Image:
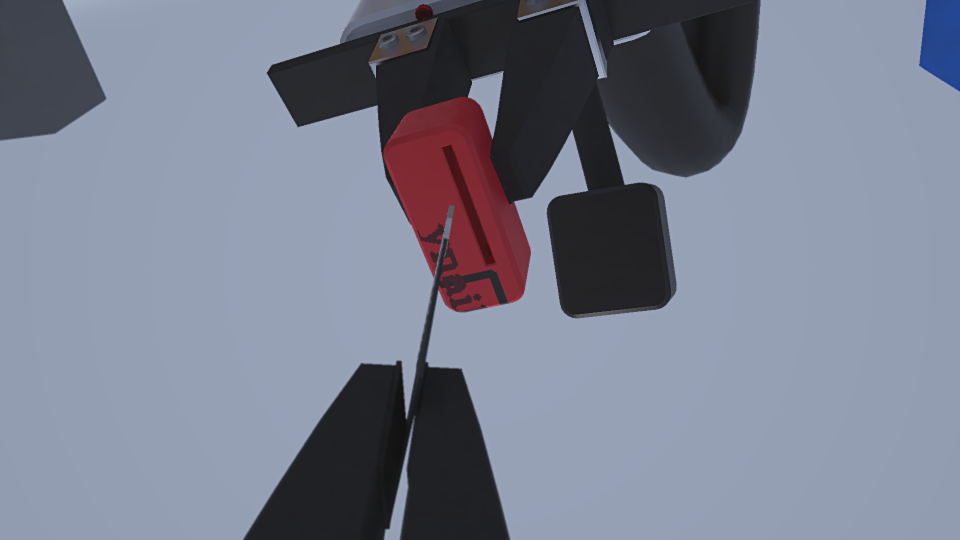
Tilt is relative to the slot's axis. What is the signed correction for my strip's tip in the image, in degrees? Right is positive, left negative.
5°

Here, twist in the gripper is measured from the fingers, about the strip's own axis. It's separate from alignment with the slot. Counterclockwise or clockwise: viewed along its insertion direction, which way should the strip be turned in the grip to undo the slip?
It should be turned counterclockwise in the grip.

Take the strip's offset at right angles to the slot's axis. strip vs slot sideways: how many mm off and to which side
2 mm, left

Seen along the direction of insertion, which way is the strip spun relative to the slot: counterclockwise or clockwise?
It's spun clockwise.

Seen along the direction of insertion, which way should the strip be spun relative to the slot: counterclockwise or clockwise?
It should be spun counterclockwise.

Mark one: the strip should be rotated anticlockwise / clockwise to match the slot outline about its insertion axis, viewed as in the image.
anticlockwise

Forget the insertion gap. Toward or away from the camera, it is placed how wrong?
Too much toward the camera

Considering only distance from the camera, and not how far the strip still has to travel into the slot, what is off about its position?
It is too close to the camera

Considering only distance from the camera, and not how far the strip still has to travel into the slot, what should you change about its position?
Move it farther from the camera
